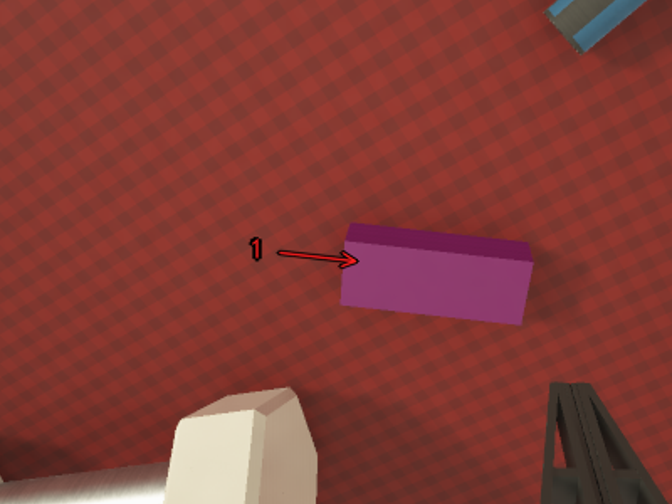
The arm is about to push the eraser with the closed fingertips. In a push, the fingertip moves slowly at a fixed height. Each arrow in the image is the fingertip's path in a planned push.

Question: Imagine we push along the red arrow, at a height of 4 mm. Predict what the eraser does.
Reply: It slides along with almost no turn.
